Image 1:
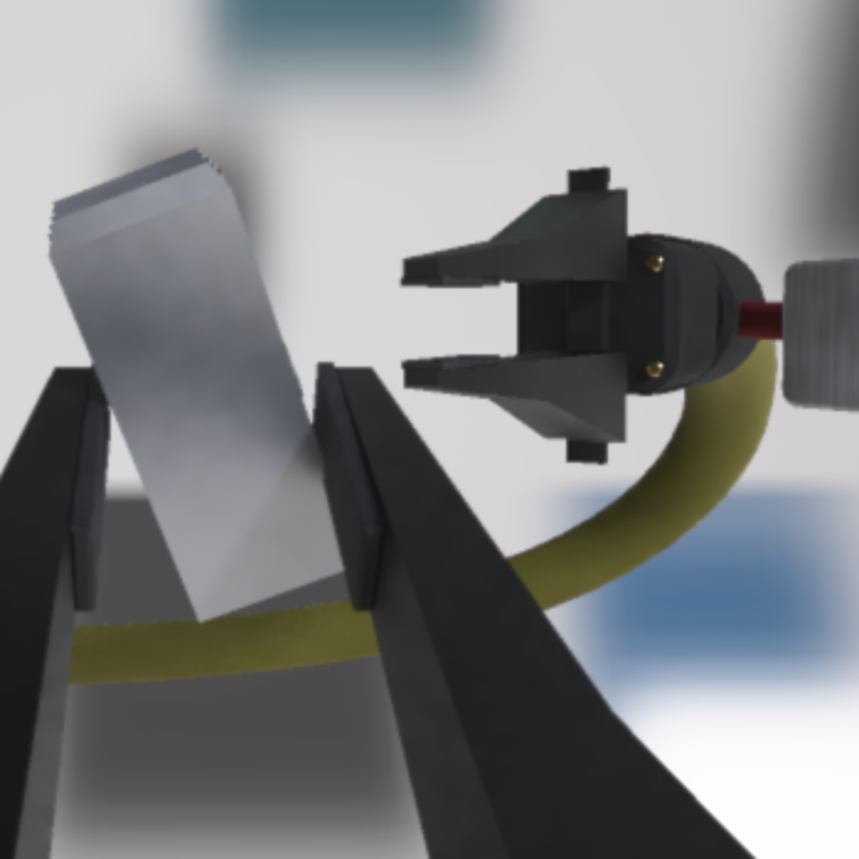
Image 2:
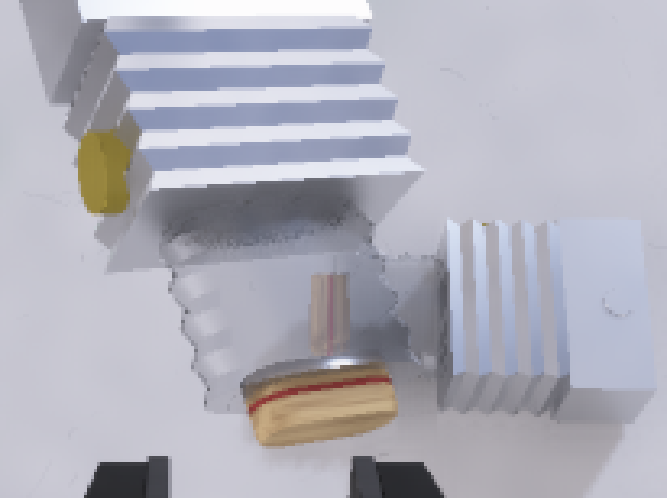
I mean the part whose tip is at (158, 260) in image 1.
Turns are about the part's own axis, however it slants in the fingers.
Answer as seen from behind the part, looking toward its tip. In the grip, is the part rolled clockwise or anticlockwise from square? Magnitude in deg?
20.0 degrees anticlockwise

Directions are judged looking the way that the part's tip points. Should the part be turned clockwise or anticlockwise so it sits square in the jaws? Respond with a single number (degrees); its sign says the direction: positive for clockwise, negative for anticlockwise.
20.0

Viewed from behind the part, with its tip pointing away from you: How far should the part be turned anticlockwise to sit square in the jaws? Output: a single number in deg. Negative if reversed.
-20.0
